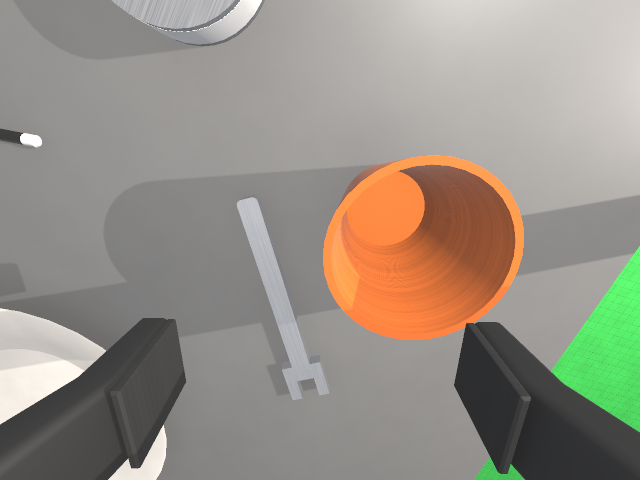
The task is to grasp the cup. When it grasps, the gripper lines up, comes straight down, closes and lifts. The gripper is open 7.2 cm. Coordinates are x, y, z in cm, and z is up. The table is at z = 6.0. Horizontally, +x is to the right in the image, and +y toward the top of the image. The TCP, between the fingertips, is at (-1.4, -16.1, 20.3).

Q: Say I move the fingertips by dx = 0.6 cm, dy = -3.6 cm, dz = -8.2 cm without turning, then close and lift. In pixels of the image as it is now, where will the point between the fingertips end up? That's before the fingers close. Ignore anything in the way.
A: (332, 305)

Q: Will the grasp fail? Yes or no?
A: Yes
